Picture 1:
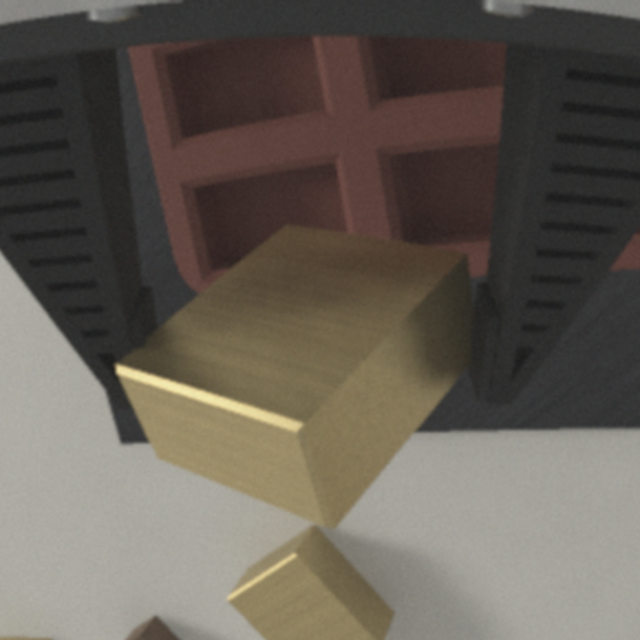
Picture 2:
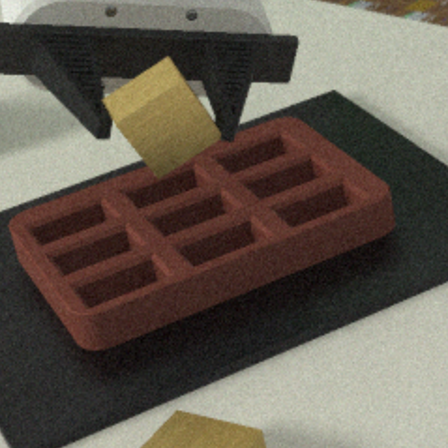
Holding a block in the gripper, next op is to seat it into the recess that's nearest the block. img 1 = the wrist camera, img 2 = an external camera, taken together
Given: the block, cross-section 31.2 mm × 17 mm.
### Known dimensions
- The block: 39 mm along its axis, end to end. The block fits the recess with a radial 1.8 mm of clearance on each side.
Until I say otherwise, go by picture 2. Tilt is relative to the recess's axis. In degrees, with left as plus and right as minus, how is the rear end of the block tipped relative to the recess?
+16°
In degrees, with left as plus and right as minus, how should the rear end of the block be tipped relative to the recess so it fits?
-16°
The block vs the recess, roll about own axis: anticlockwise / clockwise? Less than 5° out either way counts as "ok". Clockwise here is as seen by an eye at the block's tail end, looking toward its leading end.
clockwise
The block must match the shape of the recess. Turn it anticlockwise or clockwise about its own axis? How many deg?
anticlockwise, 7°
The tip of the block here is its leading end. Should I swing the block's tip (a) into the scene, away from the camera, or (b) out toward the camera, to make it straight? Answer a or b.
b
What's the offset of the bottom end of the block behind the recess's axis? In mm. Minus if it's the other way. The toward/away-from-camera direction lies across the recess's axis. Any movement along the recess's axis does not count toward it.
-8.6
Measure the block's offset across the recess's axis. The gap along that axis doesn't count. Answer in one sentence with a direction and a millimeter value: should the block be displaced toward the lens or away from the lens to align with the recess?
It should be displaced 8.6 mm away from the lens.
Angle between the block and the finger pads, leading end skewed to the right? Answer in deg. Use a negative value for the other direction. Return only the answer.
36
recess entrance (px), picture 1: (476, 195)
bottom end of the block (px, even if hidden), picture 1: (382, 283)
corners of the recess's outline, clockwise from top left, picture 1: (386, 155), (554, 139), (565, 238), (401, 250)
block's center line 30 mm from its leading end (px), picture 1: (259, 403)
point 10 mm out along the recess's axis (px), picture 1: (470, 201)
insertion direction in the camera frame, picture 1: [0.31, -0.50, 0.81]
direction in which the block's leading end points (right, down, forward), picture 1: [0.58, -0.68, 0.46]
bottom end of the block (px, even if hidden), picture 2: (184, 146)
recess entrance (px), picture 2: (222, 239)
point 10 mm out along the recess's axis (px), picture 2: (217, 219)
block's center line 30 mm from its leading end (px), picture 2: (151, 103)
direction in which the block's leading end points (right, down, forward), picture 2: [0.34, 0.55, 0.77]
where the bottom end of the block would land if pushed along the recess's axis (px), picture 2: (208, 253)
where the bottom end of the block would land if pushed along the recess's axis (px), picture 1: (438, 227)
